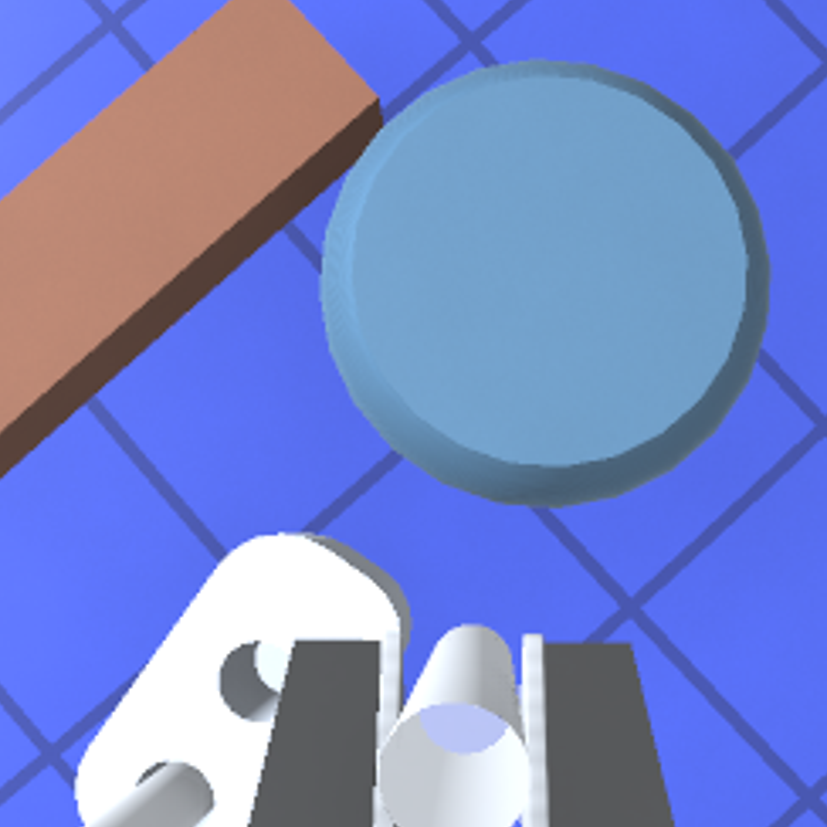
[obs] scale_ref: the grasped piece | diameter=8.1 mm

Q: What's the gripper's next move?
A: Move the grasped piece 25.5 mm left and 5.1 mm down in the image. Then slide it straight in.

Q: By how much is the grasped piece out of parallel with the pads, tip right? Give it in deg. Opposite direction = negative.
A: 1

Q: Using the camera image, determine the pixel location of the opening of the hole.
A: [259, 681]

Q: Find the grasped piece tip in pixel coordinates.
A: [472, 663]

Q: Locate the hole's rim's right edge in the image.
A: [300, 683]

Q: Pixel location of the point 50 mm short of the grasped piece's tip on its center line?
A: [464, 710]

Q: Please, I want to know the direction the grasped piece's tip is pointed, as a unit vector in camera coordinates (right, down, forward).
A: [-0.02, 0.24, 0.97]

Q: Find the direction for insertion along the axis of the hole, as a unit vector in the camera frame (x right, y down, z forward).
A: [-0.03, 0.24, 0.97]

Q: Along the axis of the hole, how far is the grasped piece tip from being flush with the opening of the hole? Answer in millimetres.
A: Can't tell exactly when looking along the axis: roughly 22 to 45 mm. A side view would settle it.

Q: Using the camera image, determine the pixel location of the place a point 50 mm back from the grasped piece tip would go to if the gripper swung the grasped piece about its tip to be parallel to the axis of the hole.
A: [475, 711]

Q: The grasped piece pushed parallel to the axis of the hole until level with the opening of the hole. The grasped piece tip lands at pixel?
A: [470, 643]

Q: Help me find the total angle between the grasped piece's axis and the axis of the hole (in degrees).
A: 1 deg
